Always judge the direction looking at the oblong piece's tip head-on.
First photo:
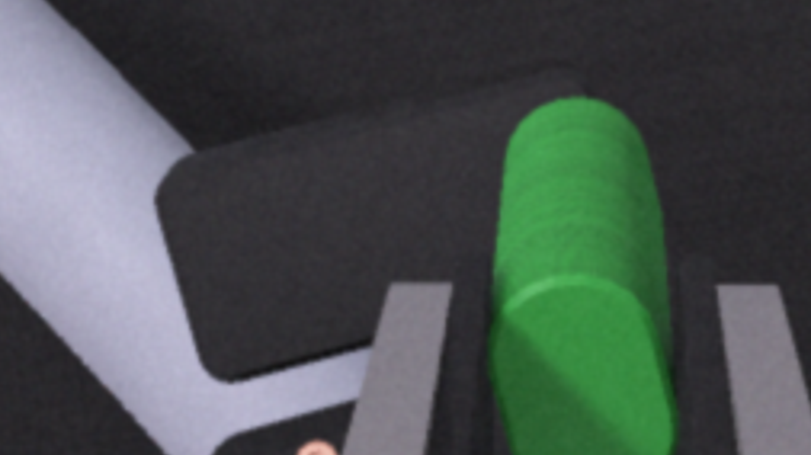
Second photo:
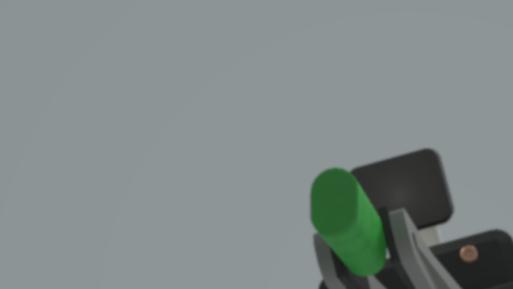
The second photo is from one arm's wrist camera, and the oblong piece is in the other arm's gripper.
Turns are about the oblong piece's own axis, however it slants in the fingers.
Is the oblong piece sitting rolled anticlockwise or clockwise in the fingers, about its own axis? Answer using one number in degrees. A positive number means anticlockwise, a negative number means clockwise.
-14.0

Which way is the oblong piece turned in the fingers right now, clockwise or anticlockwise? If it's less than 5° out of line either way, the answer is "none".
clockwise
